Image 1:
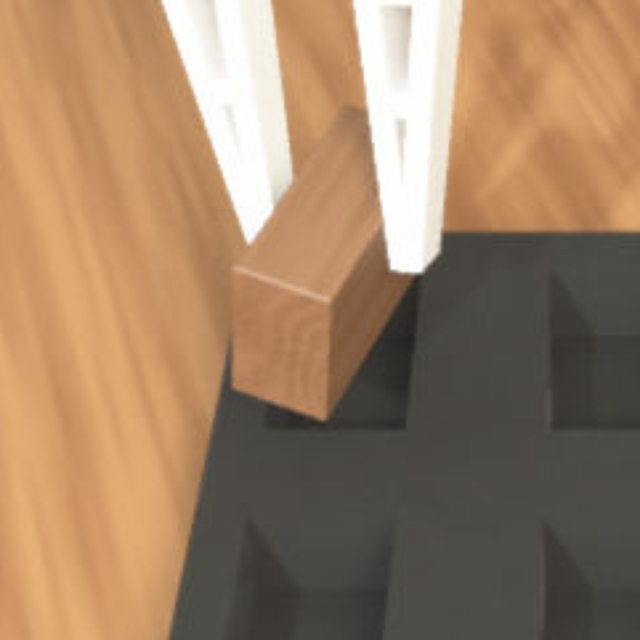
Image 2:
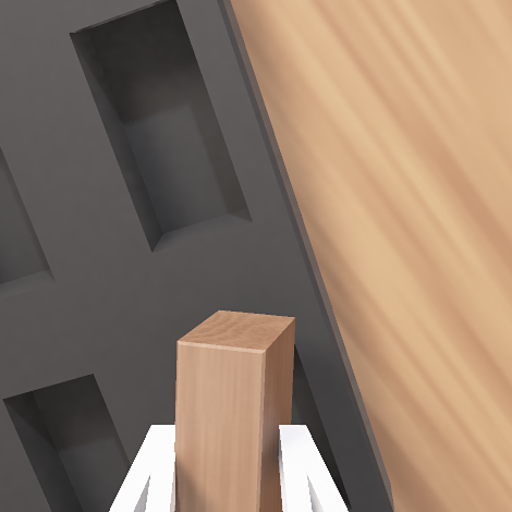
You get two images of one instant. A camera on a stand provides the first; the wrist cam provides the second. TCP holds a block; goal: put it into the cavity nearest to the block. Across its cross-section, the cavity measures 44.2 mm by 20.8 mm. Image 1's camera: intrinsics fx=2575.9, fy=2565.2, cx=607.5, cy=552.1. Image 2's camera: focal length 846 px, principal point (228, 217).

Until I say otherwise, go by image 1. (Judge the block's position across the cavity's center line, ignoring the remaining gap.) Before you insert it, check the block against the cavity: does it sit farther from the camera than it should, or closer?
Closer

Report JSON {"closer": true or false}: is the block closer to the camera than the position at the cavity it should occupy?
{"closer": true}

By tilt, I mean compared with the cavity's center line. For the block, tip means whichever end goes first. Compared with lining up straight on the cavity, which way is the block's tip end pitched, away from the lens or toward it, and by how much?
Away from the lens, 13°

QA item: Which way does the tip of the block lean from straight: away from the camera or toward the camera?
The tip leans 13° away from the camera.

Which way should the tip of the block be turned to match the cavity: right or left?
Right

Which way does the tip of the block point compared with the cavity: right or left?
Left

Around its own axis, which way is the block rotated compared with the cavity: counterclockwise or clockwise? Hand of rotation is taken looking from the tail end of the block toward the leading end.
Clockwise

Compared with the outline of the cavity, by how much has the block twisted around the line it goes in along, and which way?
Clockwise, 19°.
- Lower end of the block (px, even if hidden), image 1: (332, 320)
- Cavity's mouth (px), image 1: (346, 344)
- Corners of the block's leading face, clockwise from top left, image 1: (340, 227), (424, 256), (323, 420), (236, 389)
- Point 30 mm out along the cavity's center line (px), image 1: (332, 174)
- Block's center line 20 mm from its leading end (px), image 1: (337, 222)
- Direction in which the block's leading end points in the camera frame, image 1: [-0.12, 0.63, 0.77]
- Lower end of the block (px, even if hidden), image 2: (253, 412)
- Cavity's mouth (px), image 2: (271, 429)
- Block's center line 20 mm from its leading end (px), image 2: (224, 450)
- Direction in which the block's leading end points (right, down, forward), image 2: [0.27, -0.10, 0.96]
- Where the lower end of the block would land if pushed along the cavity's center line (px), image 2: (257, 384)
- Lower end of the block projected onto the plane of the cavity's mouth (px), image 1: (337, 383)

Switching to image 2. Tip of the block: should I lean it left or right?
Left.

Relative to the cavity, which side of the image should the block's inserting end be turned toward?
Left

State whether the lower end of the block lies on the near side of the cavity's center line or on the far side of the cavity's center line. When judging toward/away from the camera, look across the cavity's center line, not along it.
Near side

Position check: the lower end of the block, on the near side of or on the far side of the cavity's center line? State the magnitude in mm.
Near side, 9.6 mm
